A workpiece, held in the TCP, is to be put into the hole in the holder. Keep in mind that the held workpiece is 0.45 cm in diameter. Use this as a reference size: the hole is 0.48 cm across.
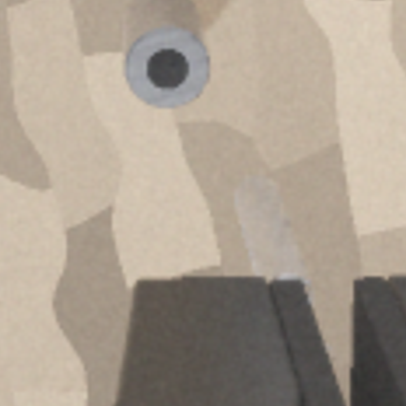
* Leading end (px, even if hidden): (256, 195)
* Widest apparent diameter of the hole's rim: 43 px
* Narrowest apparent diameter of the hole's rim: 40 px
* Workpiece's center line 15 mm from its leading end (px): (275, 257)
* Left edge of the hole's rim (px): (146, 73)
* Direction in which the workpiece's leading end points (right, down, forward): [-0.04, -0.16, 0.99]
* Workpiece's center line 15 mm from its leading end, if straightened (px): (272, 264)
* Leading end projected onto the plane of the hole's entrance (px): (237, 117)
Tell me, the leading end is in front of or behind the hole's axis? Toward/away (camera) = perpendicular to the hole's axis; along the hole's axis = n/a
Behind
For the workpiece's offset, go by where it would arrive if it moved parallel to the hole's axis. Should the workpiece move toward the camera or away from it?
toward
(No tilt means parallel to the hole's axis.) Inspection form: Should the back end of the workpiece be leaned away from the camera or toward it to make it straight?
The back end should be leaned 2° away from the camera.
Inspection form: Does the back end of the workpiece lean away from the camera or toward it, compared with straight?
The back end leans 2° toward the camera.
